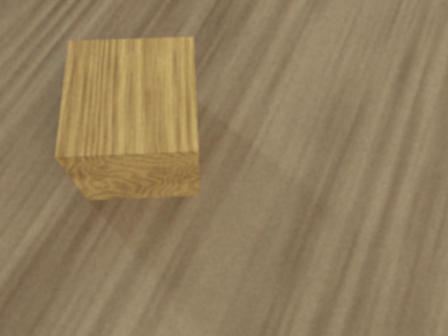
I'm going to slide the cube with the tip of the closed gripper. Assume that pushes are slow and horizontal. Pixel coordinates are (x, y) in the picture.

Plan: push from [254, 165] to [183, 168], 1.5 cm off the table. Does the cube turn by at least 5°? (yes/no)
yes
